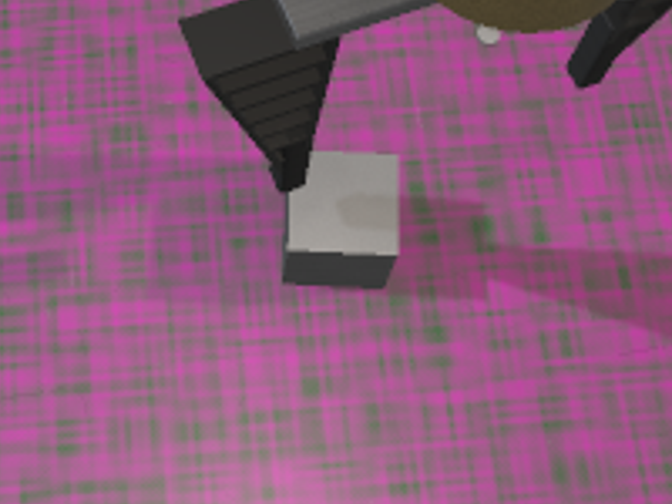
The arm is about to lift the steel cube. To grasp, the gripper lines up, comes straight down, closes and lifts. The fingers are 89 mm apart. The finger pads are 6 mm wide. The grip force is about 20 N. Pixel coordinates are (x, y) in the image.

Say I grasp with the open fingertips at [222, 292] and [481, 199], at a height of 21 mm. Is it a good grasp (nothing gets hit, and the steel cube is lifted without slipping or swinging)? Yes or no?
Yes
